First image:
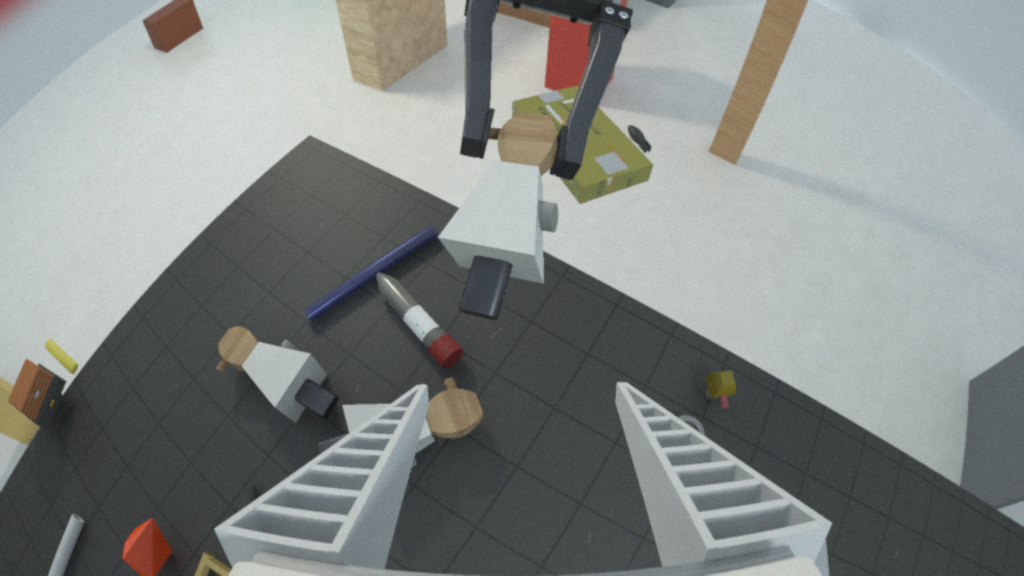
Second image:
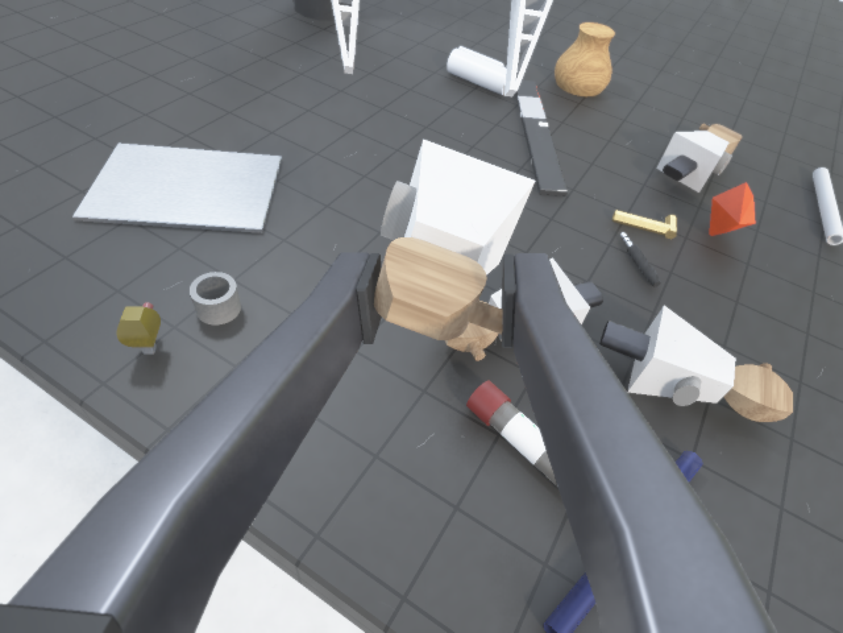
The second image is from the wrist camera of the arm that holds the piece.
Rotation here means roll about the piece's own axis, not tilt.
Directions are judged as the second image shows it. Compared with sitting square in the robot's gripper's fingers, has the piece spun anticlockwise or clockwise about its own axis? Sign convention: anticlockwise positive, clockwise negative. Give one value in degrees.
-19.7

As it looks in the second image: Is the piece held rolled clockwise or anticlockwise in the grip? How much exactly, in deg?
Clockwise, 19.7°

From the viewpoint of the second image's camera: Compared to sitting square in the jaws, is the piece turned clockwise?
Yes

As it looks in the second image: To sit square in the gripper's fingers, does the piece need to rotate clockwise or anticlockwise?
Anticlockwise
